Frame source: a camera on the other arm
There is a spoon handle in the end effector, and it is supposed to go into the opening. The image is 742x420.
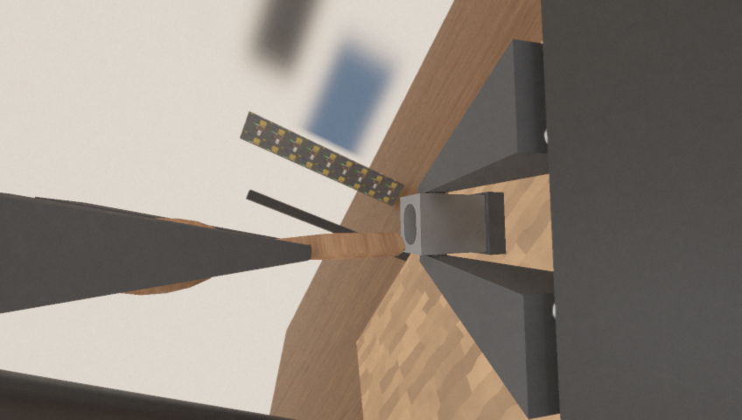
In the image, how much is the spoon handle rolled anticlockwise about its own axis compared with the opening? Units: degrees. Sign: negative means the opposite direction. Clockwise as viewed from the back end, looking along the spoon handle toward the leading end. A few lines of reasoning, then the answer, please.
Across its leading end, its midline runs from (400, 236) to (404, 250)
Matched to the opening, that would run from (402, 236) to (402, 250)
So it's rolled about 30° anticlockwise
Answer: 30
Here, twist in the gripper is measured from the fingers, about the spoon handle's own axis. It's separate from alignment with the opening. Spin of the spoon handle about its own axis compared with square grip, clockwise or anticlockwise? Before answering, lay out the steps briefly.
Across its leading end, its midline runs from (400, 236) to (404, 250)
Square in the fingers, that would run from (402, 236) to (402, 250)
So it's rolled about 30° anticlockwise
Answer: Anticlockwise
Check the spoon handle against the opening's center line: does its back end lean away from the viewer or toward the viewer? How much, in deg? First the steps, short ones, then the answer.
If it were straight, the spoon handle would be seen about 64° from end-on
It's seen about 59° from end-on
Its back end leans 64 - 59 = 5° toward the viewer, so its leading end points away from the viewer
Answer: 5° toward
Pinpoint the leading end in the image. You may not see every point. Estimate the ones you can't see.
(402, 243)
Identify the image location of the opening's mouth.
(409, 224)
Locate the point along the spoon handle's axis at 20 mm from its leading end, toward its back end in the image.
(364, 245)
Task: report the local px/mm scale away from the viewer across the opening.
1.0
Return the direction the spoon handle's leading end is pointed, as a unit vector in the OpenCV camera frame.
[0.91, 0.01, 0.42]
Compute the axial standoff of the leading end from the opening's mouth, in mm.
4.0
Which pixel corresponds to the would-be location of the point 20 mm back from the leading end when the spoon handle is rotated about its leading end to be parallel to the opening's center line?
(362, 245)
